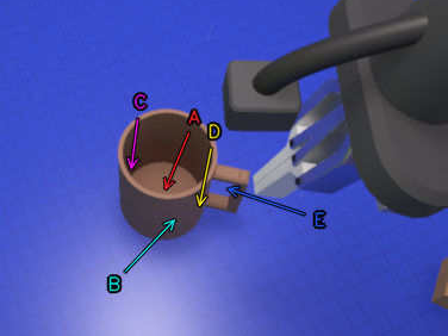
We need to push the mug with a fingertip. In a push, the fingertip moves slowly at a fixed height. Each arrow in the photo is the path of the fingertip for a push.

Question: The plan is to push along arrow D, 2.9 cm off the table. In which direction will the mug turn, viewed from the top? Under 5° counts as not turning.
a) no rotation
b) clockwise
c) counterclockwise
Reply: b
